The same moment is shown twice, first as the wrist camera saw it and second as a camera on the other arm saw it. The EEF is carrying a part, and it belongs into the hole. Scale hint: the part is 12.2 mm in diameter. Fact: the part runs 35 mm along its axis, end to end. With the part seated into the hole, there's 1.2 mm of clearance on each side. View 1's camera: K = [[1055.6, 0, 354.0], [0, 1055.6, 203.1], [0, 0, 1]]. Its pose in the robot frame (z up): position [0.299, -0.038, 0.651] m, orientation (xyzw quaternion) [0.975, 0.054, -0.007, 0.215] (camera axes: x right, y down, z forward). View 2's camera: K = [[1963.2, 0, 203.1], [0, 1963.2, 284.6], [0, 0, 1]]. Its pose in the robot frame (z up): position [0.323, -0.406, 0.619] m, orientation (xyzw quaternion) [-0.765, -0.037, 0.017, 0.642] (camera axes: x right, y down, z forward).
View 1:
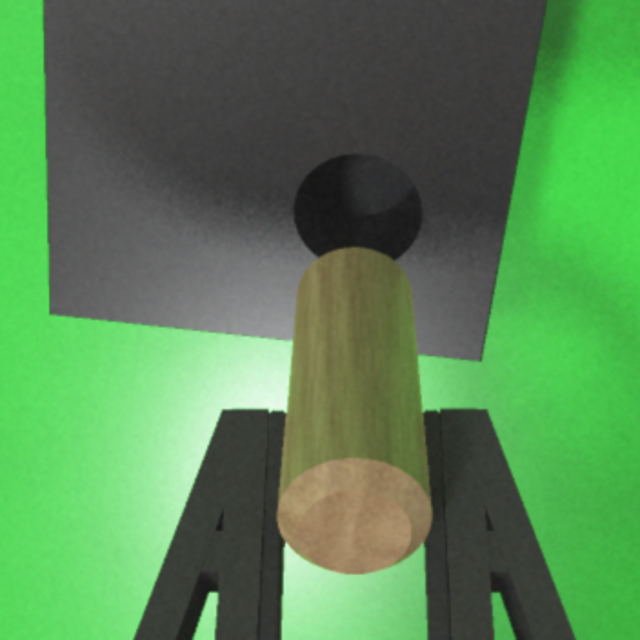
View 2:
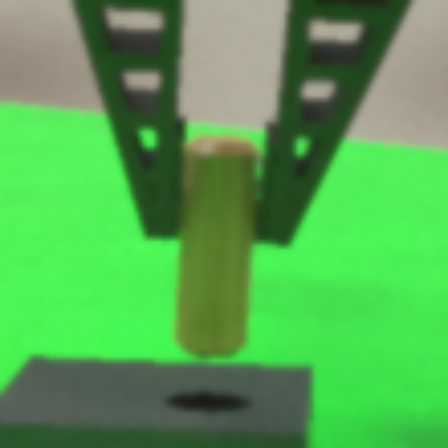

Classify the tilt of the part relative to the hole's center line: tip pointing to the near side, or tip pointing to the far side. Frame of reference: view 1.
Near side

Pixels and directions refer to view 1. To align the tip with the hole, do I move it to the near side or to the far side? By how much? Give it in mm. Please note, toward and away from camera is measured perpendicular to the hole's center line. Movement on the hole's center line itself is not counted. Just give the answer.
Near side, 4.4 mm

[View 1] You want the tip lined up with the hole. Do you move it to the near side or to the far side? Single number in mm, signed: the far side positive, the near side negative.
-4.4
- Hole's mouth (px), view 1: [357, 213]
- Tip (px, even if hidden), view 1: [354, 288]
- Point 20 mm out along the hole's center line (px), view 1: [350, 302]
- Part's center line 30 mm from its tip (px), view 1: [354, 486]
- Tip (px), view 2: [209, 351]
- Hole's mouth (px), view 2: [207, 401]
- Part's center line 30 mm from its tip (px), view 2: [220, 170]
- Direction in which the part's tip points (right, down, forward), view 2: [-0.06, 0.97, 0.23]
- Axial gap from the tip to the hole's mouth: 9.4 mm
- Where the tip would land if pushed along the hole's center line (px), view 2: [208, 408]
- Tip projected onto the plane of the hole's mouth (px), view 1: [357, 248]

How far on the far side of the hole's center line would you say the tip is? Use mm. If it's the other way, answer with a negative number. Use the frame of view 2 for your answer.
-4.4

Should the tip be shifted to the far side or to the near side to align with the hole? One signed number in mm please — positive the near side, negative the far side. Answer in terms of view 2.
-4.4
